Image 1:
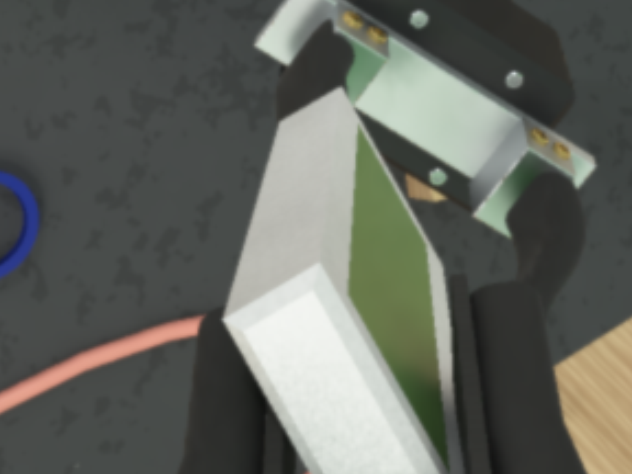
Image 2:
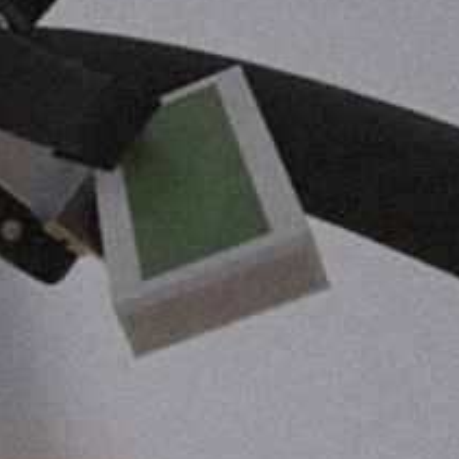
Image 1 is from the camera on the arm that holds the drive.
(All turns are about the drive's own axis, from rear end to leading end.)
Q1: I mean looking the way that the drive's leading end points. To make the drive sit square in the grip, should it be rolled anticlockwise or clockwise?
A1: Clockwise
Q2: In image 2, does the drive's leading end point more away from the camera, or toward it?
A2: Toward
